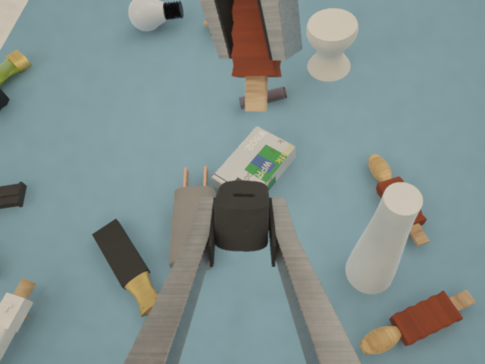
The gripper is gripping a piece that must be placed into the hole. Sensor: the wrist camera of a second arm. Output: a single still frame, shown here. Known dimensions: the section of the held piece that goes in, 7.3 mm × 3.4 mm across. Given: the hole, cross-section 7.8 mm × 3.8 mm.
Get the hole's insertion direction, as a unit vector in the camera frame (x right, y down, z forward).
[-0.01, 0.96, 0.28]
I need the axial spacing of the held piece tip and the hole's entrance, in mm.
29.2 mm
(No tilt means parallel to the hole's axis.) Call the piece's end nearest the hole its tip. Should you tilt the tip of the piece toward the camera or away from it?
away
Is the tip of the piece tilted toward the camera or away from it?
toward
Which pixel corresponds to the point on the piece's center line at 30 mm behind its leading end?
(257, 17)
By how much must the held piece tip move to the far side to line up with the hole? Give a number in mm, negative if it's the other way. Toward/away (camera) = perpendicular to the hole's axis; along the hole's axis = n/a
-1.4
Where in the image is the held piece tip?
(255, 111)
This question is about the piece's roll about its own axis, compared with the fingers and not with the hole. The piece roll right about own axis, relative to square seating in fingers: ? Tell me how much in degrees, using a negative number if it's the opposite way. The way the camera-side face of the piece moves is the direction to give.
22
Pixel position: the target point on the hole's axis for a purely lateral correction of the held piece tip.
(244, 111)
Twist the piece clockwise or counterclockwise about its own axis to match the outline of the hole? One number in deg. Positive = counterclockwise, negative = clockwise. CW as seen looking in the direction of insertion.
19
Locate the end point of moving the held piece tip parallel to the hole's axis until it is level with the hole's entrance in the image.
(254, 193)
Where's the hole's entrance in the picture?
(243, 194)
